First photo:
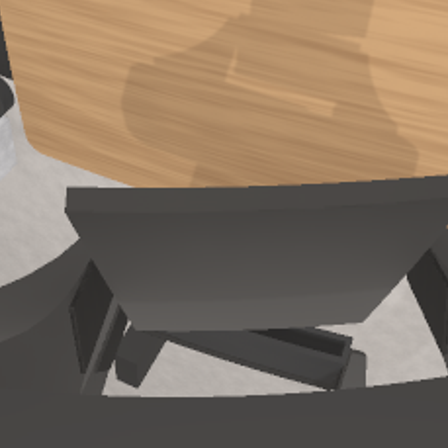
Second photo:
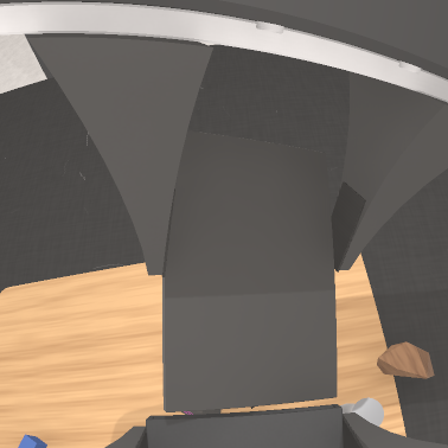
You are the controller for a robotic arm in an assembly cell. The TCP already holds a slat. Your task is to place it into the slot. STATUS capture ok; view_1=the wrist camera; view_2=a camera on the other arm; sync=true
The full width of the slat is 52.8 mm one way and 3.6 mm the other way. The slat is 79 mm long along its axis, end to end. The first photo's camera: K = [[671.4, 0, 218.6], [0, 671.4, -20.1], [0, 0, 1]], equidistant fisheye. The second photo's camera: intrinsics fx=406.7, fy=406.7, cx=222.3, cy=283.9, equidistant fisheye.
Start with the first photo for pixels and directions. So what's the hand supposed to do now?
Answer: Swing the slat's tail end 2.3 degrees left and 2.1 degrees up in the image, pivoting on its tip. Turn it 20.6 degrees clockwise, as seen from its tail end. Move the slat 3 mm left and 2 mm up in the image. Then push it straight in.
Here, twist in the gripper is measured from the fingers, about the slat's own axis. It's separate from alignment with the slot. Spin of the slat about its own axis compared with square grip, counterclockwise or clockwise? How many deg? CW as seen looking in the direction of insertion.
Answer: 0.0 degrees
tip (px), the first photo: (249, 322)
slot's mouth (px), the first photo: (235, 318)
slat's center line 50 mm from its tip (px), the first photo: (260, 263)
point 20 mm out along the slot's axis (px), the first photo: (233, 296)
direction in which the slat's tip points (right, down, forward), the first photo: [0.01, 0.65, 0.76]
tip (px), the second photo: (256, 405)
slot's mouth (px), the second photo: (243, 414)
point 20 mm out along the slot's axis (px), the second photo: (239, 345)
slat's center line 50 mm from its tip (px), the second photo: (253, 232)
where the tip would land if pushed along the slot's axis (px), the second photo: (256, 413)
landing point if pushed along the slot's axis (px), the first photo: (249, 325)
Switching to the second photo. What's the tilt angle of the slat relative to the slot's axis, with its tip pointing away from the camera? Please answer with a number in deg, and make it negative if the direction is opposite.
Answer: 1.2
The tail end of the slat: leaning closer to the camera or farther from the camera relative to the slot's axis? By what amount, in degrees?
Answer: closer, 1.2 degrees
